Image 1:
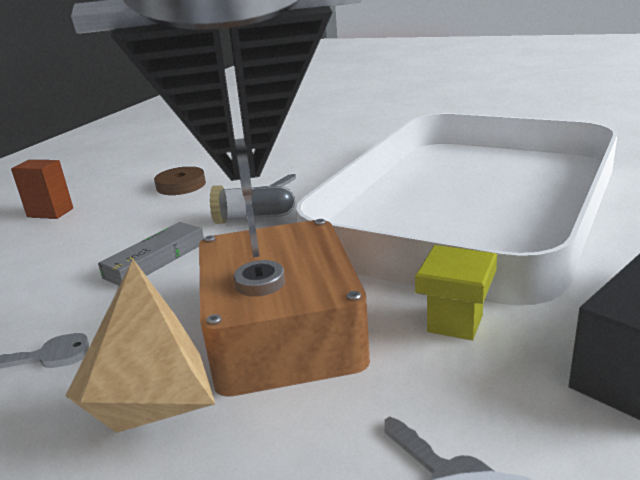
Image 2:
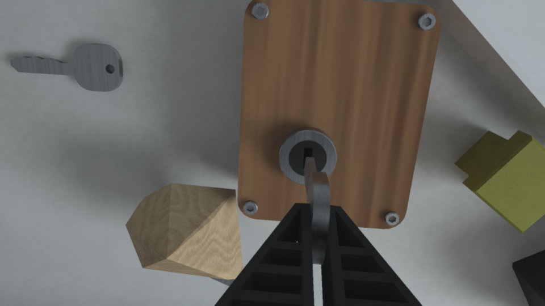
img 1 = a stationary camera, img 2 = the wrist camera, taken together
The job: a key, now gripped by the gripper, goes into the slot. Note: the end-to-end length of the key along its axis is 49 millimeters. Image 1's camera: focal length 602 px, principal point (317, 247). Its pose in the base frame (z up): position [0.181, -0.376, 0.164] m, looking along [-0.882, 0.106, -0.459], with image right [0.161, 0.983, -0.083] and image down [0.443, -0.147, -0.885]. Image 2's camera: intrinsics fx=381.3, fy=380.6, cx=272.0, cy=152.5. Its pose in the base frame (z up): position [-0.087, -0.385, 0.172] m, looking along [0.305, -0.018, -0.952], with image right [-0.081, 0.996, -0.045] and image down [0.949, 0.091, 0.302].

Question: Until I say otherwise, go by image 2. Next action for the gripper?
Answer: It's lined up and straight, so guide it straight in.
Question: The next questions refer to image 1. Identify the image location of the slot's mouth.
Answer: (258, 271)
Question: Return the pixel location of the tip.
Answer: (256, 255)
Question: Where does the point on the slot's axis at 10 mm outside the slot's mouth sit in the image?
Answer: (255, 251)
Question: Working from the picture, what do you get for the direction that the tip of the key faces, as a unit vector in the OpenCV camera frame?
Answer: [0.08, 0.89, 0.45]
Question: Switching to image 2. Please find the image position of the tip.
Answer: (308, 165)
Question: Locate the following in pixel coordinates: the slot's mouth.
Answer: (307, 158)
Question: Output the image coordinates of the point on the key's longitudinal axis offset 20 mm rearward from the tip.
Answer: (311, 187)
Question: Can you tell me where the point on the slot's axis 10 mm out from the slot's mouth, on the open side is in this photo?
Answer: (308, 167)
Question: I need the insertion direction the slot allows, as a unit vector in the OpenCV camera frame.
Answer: [0.05, -0.30, 0.95]
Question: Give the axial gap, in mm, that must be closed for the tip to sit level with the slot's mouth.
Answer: 8 mm
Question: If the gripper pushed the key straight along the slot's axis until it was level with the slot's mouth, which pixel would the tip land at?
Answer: (307, 158)
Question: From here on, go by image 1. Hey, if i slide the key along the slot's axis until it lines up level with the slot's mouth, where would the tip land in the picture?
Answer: (258, 271)
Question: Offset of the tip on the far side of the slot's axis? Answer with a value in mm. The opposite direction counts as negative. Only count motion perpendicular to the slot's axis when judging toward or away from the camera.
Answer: 0
